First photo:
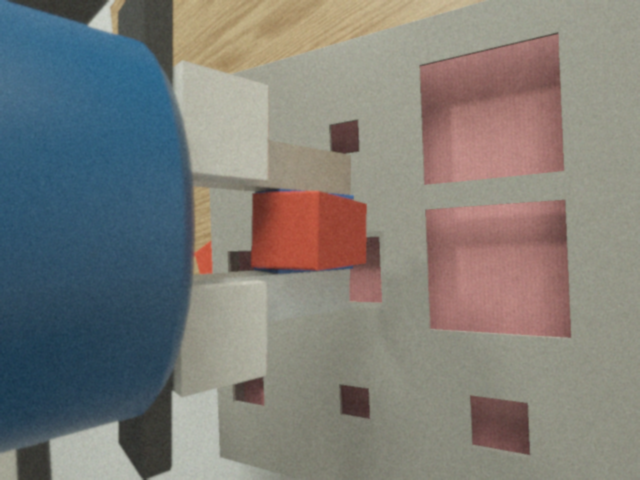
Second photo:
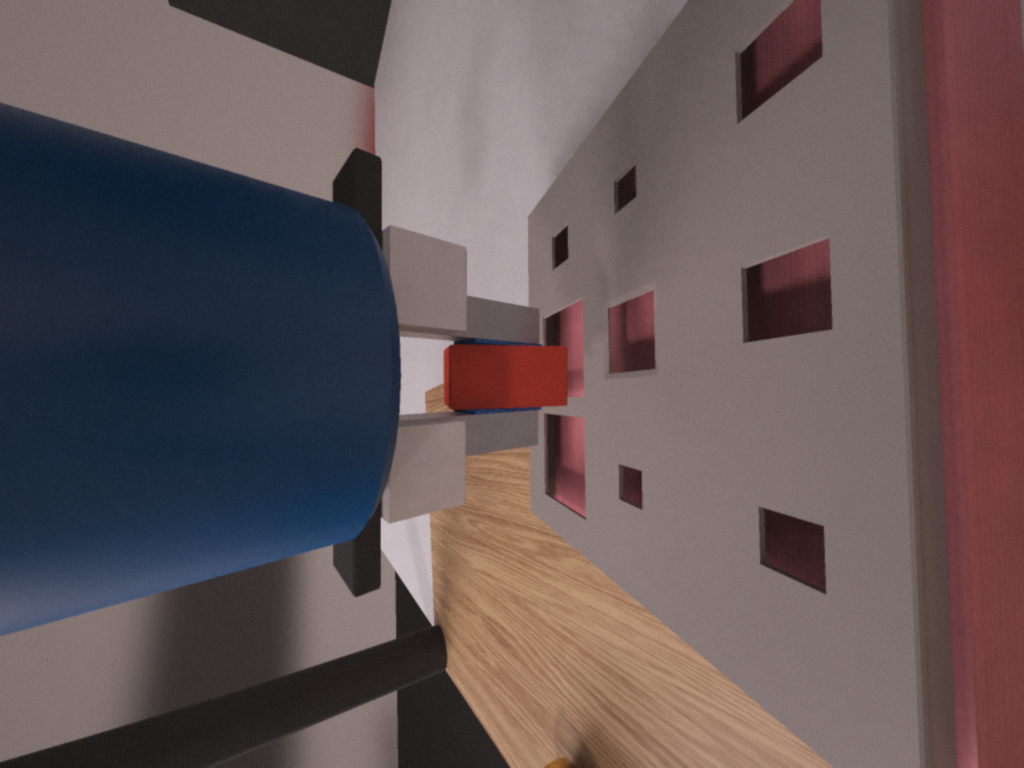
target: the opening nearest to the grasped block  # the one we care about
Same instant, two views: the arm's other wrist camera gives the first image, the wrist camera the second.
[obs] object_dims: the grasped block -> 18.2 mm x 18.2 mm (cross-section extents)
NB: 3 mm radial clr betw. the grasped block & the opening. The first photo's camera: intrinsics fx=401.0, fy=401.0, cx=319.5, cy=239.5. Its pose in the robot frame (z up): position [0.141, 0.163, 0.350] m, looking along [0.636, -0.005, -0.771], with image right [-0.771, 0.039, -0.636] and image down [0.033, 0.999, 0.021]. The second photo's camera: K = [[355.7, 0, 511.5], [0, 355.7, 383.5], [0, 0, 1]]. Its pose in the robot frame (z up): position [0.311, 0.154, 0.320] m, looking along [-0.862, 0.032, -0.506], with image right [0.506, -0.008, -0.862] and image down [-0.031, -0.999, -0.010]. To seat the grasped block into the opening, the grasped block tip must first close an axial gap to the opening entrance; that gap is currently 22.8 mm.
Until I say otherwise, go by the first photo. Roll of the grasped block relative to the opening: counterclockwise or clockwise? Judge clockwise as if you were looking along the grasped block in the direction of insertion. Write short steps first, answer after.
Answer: Across its tip, its midline runs from [339, 260] to [340, 206]
Matched to the opening, that would run from [340, 260] to [338, 206]
So it's rolled about 3° clockwise
Answer: clockwise
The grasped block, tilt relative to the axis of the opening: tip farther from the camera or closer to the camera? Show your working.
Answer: Tip at [339, 233]
30 mm back along its center line: [294, 230]
If it were straight, that would be at [289, 232]
The difference has a component of 4.7 px closer to the camera
At about 3.43 px/mm, that's 4.7 / 3.43 = 1.4 mm
Its tail end leans asin(1.4 / 30) = 3° that way, so its tip points farther from the camera
Answer: farther
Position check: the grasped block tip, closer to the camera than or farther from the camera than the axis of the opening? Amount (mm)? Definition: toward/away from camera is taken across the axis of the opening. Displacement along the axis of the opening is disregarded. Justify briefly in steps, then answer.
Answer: The first photo: tip at [339, 233], opening at [349, 269]
The second photo: tip at [556, 376], opening at [627, 335]
Let g be the gap along the axis, d the offset away from the first photo's camera, and s the offset downward in the first photo
s ≈ -12.9 mm
In the first photo it looks 0.6 mm out along the axis: 0.4 g + 0.91 d + 0.1 s = 0.6
In the second photo it looks 20.9 mm out along the axis: 0.81 g - 0.56 d + 0.16 s = 20.9
Solving: g = 22.8 mm, d = -8.0 mm
Answer: closer, 8.0 mm
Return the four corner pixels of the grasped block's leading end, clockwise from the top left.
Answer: [315, 206], [365, 205], [364, 261], [314, 259]
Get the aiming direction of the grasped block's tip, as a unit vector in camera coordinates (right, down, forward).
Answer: [0.42, 0.00, 0.91]
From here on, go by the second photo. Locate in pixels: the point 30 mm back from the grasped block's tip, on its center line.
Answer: [465, 376]
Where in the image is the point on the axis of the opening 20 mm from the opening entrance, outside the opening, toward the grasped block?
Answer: [573, 332]
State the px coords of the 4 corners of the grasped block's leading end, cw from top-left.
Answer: [546, 351], [567, 348], [567, 404], [547, 400]
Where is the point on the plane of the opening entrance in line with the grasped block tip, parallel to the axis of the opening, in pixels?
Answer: [615, 376]
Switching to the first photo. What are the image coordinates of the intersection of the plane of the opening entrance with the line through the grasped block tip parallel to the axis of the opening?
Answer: [365, 233]
